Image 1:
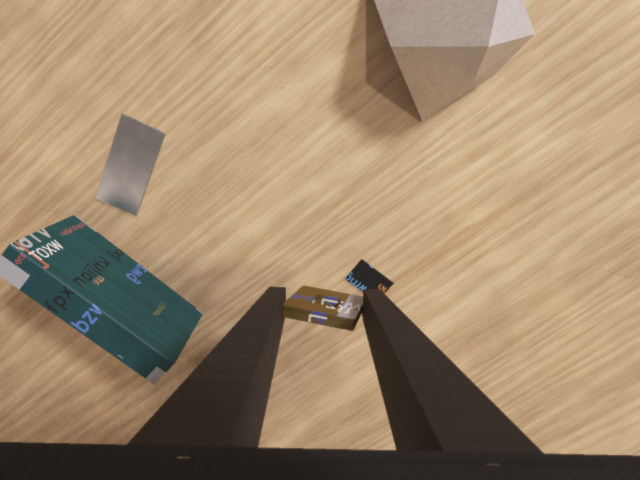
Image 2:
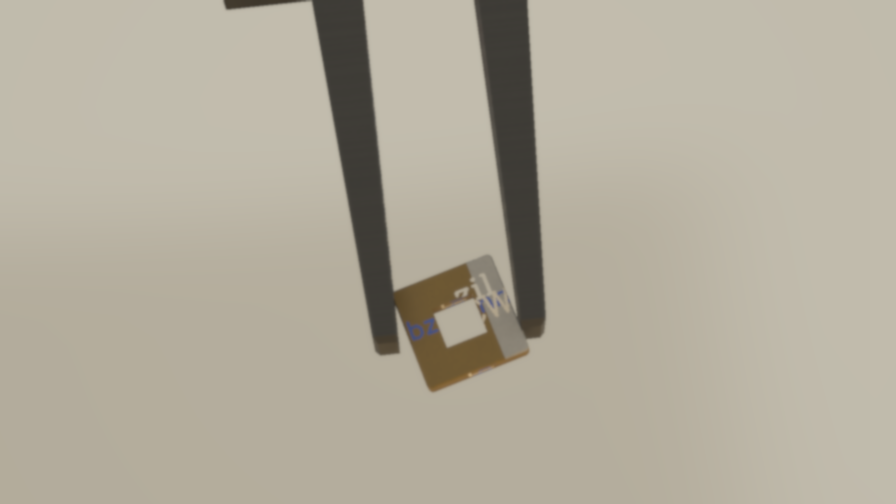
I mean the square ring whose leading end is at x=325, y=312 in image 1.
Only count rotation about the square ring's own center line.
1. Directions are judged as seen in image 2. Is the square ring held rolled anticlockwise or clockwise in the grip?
anticlockwise

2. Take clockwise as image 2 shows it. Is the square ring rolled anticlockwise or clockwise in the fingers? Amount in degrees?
15° anticlockwise

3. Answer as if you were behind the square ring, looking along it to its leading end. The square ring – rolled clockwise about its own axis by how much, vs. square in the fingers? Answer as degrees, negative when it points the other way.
15
